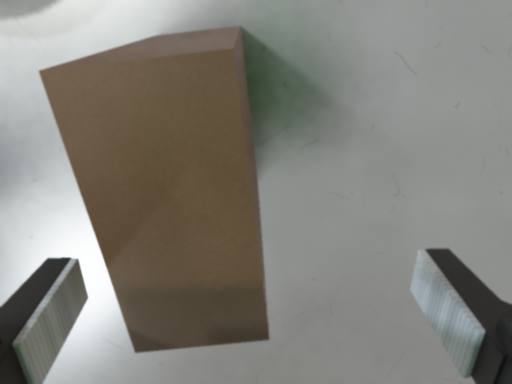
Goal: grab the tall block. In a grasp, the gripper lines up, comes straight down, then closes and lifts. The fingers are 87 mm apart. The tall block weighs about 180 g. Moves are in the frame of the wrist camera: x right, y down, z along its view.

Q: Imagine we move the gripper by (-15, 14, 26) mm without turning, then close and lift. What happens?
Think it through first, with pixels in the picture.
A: Open fingertips: (73, 303) and (335, 296)
Their height above the table: 61 mm
Way in: clear.
Between the pads: nothing. They close 5 mm to the side of it.
Answer: The fingers miss it, and close on air.
